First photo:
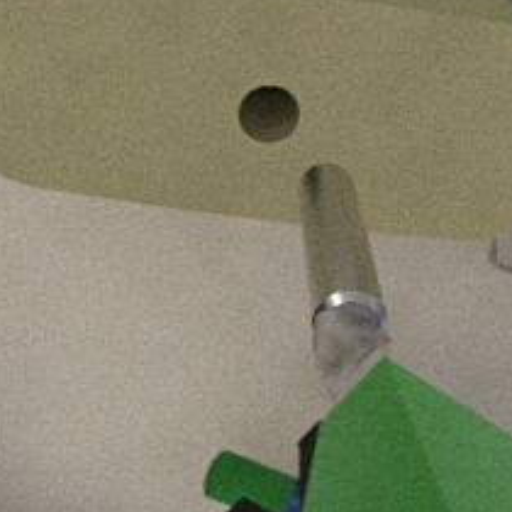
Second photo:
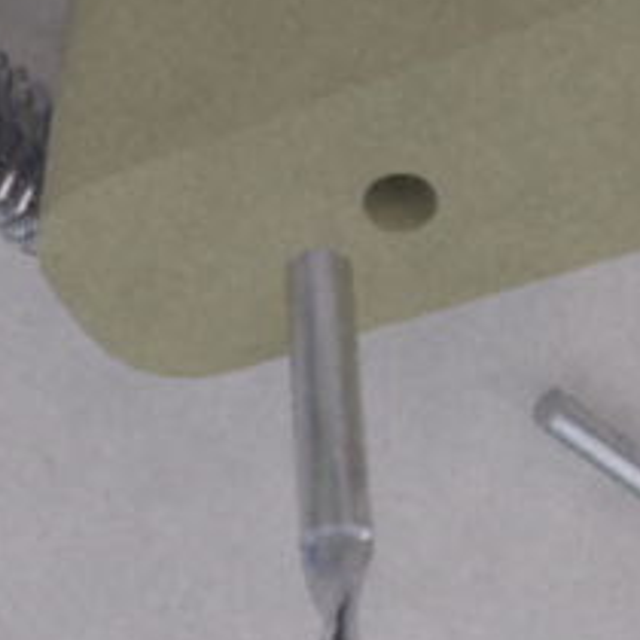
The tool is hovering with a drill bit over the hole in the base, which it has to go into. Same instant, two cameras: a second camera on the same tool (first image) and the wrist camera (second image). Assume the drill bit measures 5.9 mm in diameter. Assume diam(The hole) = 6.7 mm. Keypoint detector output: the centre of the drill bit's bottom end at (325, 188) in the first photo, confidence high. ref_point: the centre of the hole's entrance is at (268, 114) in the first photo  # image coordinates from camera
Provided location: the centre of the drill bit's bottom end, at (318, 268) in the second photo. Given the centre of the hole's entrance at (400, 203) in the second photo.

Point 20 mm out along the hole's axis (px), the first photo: (280, 198)
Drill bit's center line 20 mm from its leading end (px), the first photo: (341, 278)
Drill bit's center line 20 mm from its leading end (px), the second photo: (331, 462)
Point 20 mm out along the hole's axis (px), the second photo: (401, 381)
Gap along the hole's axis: 9 mm
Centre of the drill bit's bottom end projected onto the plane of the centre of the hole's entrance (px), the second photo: (320, 193)
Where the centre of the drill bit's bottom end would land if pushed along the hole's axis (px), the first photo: (317, 153)
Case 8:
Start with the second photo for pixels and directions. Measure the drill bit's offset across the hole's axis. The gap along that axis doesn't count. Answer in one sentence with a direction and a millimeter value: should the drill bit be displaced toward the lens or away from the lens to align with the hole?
It should be displaced 1 mm away from the lens.
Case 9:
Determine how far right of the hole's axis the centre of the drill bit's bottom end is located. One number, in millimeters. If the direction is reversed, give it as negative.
-7
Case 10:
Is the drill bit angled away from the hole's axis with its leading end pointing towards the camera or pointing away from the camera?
Towards
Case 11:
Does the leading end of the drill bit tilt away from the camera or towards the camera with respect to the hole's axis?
Towards
